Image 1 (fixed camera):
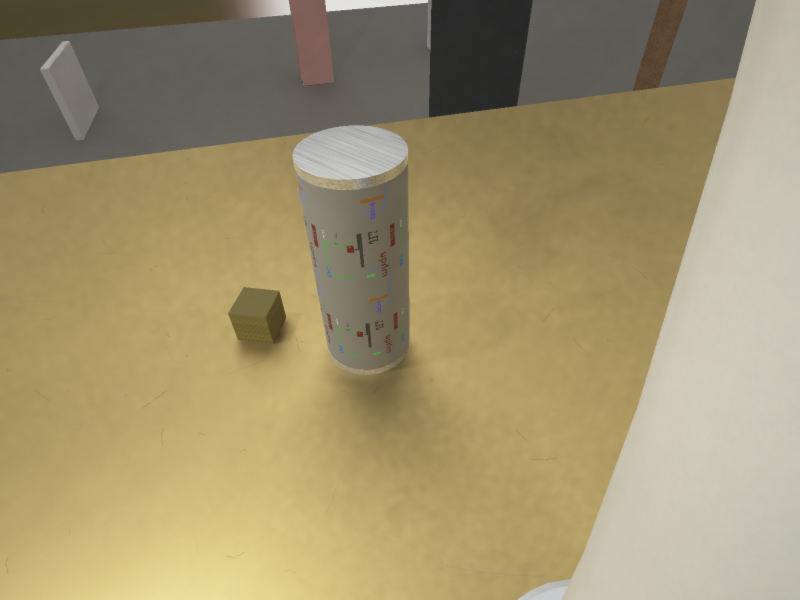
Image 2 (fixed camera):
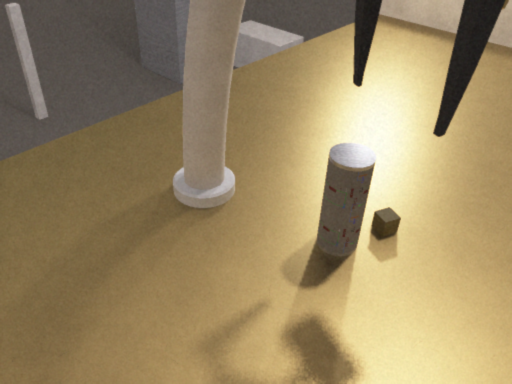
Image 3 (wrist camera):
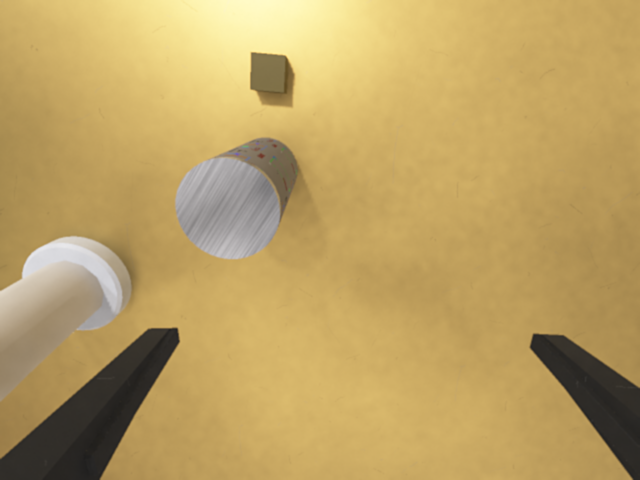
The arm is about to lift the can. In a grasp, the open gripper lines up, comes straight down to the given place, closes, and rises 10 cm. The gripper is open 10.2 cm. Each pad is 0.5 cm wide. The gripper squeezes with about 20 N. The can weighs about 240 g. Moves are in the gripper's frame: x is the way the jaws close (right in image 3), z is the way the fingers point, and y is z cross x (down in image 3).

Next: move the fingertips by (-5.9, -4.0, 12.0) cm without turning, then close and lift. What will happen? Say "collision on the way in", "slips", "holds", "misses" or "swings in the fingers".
slips

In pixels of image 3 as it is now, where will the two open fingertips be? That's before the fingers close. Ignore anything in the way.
(147, 148) and (327, 151)
